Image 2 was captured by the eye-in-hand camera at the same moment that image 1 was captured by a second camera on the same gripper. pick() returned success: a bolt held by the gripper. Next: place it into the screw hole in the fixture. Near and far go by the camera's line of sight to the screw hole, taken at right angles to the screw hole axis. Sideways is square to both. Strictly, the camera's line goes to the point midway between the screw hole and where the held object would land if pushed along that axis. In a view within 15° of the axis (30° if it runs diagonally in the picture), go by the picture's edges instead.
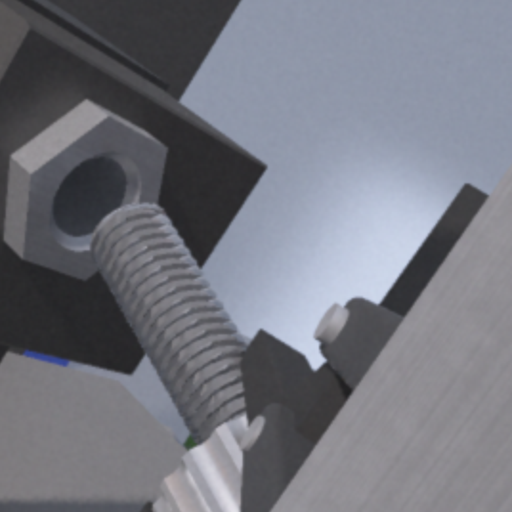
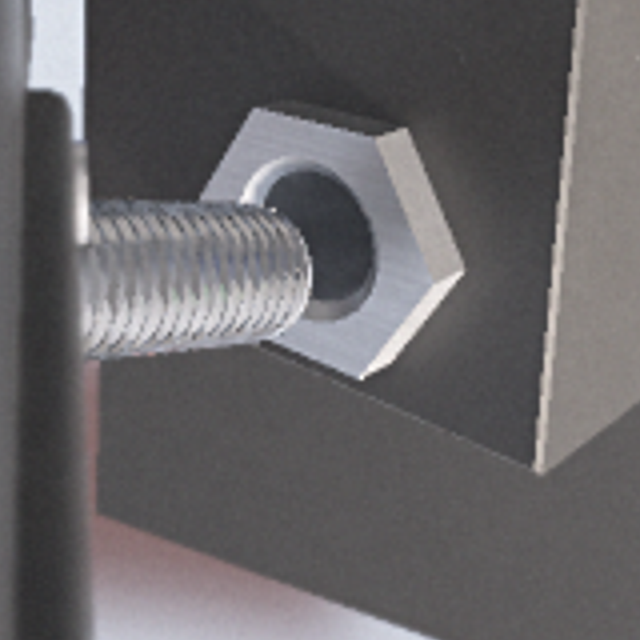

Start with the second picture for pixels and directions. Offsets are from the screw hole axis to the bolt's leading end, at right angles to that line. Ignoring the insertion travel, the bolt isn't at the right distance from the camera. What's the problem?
It's too close to the camera.
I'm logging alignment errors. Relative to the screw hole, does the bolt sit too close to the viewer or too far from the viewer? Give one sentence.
It sits too close to the viewer.
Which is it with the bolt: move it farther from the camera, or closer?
Move it farther from the camera, 2.0 mm.
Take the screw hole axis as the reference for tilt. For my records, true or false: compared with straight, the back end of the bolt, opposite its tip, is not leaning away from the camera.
True
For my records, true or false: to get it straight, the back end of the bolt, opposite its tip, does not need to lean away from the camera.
False
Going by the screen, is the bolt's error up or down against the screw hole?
The error is down on the screen.
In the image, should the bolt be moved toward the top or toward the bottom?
Top
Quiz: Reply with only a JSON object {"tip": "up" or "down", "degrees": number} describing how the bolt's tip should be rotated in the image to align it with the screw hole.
{"tip": "up", "degrees": 10}
